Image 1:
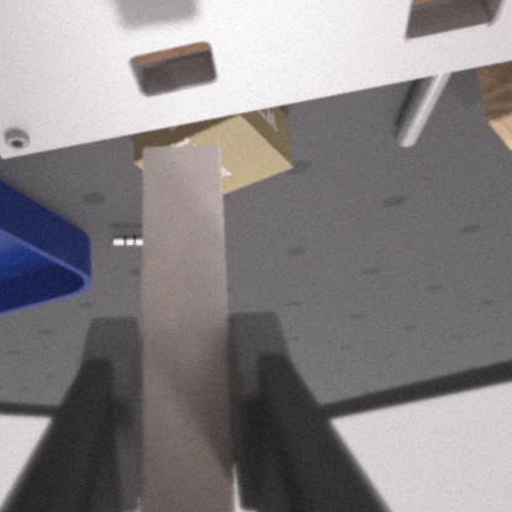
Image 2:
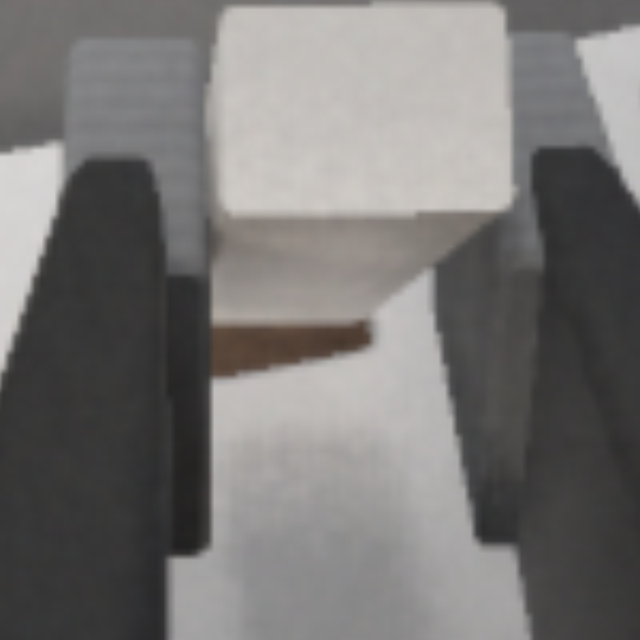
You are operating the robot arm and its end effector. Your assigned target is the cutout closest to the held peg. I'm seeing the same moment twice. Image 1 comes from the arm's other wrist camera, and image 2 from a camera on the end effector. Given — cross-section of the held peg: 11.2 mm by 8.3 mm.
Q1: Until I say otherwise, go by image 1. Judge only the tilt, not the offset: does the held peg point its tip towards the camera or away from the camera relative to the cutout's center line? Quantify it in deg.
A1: 5° away

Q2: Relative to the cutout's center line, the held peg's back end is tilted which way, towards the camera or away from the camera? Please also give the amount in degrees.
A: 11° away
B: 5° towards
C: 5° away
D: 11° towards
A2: B

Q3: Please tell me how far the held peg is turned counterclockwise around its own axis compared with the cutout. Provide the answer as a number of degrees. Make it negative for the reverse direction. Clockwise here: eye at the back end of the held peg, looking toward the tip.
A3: -10

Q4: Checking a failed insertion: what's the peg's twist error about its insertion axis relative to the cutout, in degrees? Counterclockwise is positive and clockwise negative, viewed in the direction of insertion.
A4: -10°

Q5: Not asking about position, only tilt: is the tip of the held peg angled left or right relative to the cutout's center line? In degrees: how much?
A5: 3° right
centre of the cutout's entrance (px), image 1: (174, 70)
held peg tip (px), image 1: (181, 163)
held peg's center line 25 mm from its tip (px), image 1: (184, 316)
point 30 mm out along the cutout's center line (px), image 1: (186, 245)
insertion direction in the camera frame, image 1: [-0.04, -0.96, 0.27]
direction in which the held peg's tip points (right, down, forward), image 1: [0.01, -0.94, 0.35]
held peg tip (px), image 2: (278, 257)
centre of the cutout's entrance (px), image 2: (278, 300)
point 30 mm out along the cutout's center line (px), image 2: (284, 212)
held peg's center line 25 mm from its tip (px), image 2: (308, 207)
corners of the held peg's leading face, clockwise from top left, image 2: (187, 193), (366, 191), (369, 321), (188, 323)
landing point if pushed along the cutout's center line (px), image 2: (275, 301)
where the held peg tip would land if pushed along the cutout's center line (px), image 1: (175, 70)

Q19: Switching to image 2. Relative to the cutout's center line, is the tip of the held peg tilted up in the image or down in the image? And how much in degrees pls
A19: 5° up

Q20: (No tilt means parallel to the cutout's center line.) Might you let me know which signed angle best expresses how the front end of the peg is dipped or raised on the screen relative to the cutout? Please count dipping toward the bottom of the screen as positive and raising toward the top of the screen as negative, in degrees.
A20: -5°
